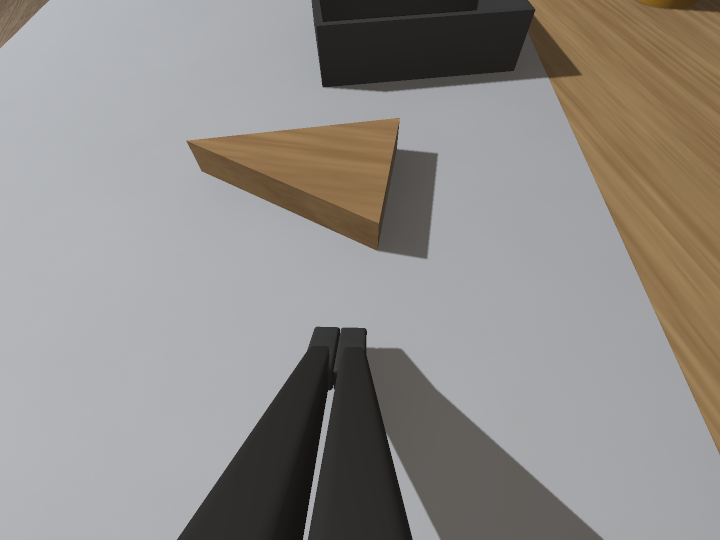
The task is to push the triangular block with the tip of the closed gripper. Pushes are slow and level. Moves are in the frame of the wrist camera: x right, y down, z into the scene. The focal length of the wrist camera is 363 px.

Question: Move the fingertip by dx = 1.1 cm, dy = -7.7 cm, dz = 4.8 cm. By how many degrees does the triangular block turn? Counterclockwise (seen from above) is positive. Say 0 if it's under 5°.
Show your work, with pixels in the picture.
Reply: The push goes from (340, 336) to (367, 165).
In the picture, it goes mostly up.
The center of mass is at (321, 172).
The push's line passes right of the center of mass.
Pushing up, right of the center of mass, turns it counterclockwise.
Answer: 42
